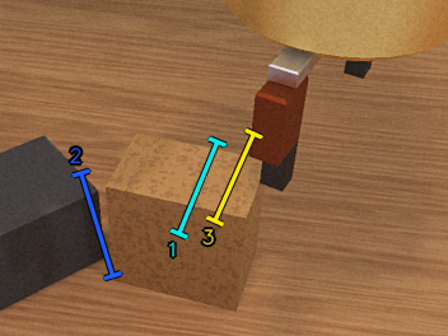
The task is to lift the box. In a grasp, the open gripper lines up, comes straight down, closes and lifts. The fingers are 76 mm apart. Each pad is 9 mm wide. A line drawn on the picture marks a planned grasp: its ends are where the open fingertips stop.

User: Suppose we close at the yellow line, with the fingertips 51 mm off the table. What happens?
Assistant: A finger hits the box on the way in.
